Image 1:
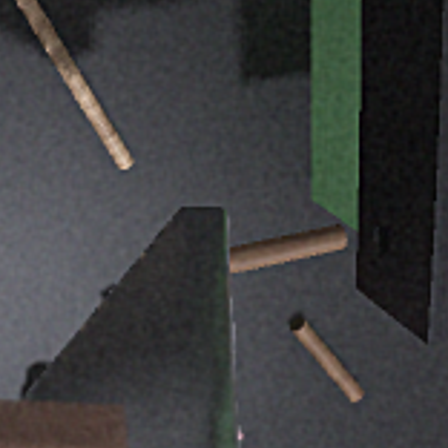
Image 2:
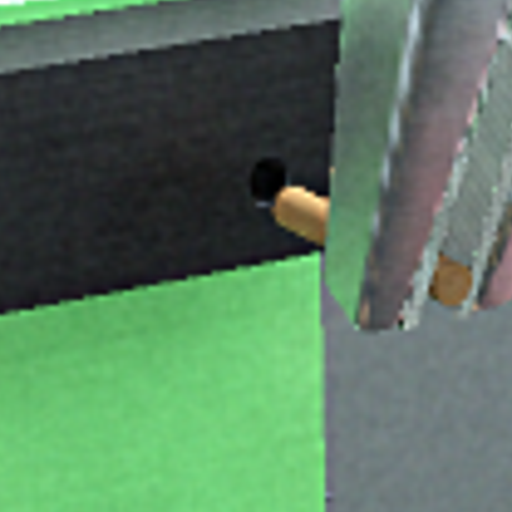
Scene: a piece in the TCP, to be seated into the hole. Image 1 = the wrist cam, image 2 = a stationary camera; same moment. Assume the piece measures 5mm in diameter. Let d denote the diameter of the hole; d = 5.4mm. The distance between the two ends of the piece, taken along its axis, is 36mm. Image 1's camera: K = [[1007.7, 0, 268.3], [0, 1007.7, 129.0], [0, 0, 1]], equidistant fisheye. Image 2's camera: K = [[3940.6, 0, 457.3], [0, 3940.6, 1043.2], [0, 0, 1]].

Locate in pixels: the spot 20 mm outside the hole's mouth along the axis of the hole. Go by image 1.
[293, 257]

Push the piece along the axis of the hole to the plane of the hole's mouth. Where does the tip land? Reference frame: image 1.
[381, 228]

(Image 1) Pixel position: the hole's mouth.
[382, 239]

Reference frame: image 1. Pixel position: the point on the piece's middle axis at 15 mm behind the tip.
[272, 251]

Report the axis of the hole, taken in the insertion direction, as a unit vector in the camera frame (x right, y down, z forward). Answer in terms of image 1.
[0.91, -0.13, 0.40]

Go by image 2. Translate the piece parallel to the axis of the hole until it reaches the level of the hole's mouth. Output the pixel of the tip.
[253, 188]

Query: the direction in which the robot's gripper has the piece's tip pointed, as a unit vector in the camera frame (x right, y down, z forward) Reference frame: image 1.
[0.91, -0.15, 0.39]

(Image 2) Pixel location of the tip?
[291, 207]

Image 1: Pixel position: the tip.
[340, 236]

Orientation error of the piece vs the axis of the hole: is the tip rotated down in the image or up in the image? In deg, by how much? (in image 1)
1° up

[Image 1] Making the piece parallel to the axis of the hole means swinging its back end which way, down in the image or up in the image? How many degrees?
1° up

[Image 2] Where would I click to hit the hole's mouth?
[269, 181]

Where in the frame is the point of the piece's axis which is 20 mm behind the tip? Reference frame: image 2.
[380, 249]

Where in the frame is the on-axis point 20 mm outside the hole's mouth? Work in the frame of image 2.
[352, 222]

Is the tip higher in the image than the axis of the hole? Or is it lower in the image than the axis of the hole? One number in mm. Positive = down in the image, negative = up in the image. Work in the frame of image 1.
-2

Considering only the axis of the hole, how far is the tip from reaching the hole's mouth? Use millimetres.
9 mm
